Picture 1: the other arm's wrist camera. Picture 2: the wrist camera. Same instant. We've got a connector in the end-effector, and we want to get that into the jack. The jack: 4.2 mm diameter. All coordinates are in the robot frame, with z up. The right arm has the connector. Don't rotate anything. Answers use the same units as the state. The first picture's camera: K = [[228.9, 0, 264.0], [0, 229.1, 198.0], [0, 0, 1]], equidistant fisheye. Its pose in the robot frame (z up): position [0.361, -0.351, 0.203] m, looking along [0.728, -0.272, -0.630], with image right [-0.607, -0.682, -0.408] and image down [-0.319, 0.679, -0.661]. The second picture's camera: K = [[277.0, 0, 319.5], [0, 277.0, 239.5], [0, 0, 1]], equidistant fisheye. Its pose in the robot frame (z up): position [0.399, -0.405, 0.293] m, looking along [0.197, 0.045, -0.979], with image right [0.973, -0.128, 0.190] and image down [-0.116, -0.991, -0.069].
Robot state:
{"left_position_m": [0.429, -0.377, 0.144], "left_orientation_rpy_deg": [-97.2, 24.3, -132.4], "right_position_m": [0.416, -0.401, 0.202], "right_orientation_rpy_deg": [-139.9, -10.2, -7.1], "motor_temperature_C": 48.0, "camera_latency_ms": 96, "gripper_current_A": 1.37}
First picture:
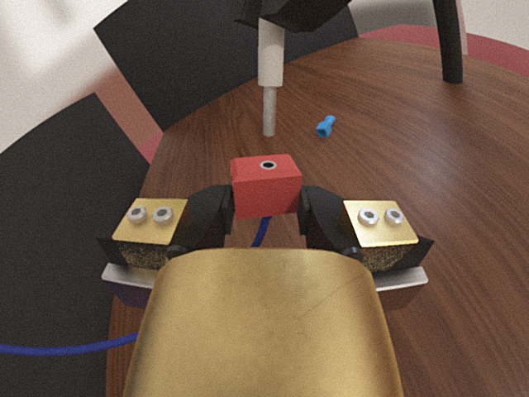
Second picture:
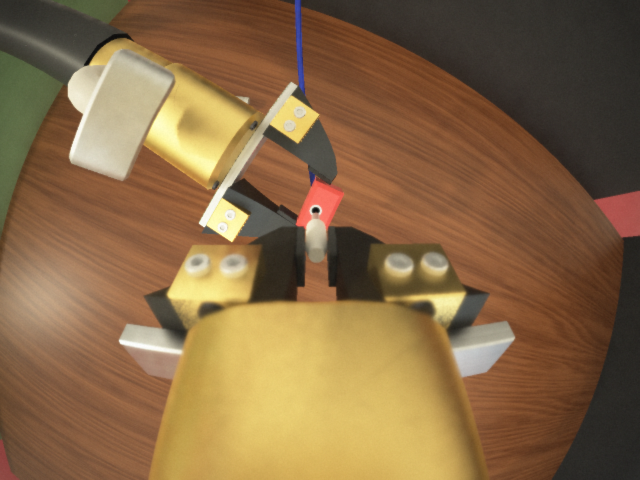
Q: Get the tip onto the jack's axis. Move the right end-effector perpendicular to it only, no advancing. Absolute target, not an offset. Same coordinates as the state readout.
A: [0.416, -0.401, 0.202]
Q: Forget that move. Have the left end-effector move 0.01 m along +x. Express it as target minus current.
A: [0.010, 0.000, 0.000]
